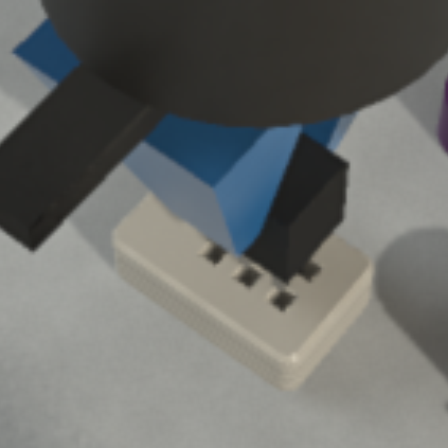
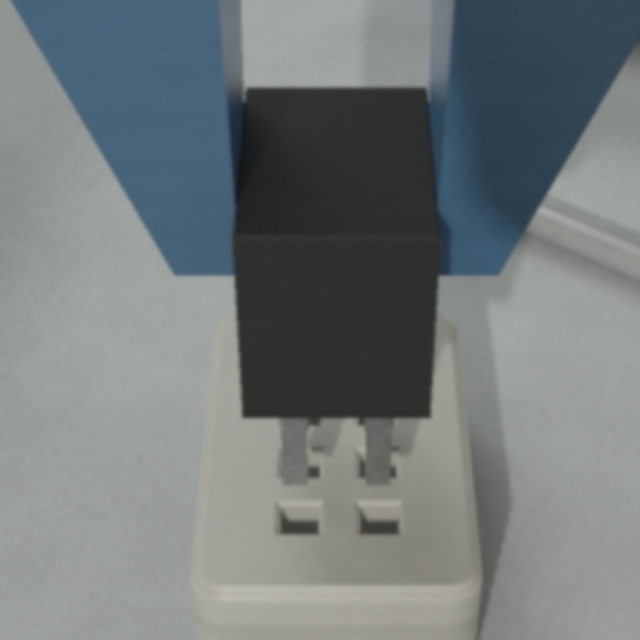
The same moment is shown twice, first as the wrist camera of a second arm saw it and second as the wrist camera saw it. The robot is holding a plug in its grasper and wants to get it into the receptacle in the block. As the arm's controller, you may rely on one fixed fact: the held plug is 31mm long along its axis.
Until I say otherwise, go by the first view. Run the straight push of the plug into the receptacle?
Yes. It's lined up and straight, so slide it straight in.
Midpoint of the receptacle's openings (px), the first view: x=261, y=259
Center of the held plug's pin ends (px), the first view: x=260, y=246
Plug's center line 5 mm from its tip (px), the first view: x=260, y=233
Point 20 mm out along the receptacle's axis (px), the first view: x=261, y=205
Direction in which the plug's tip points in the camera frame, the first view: [-0.03, 0.50, 0.87]
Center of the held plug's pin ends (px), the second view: x=336, y=422
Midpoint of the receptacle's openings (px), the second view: x=339, y=462
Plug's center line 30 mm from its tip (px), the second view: x=336, y=167
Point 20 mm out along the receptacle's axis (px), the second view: x=339, y=309
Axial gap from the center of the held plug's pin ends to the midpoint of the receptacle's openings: 5.5 mm
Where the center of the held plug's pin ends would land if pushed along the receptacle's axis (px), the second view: x=336, y=462
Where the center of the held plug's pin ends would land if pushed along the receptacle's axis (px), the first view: x=260, y=260

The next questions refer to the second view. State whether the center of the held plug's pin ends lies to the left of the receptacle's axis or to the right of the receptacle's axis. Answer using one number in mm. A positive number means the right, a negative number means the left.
-0.3

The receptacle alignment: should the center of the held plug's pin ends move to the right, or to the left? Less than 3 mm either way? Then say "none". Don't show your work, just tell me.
none
